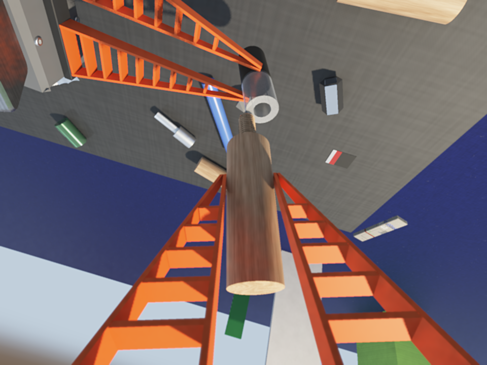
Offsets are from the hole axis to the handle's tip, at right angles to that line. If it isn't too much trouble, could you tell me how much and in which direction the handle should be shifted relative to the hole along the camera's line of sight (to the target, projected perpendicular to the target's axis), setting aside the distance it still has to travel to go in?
3 mm toward the camera
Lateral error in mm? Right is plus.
-10 mm
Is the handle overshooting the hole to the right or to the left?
left
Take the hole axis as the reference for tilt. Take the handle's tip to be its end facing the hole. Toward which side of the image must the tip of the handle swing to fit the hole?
Left
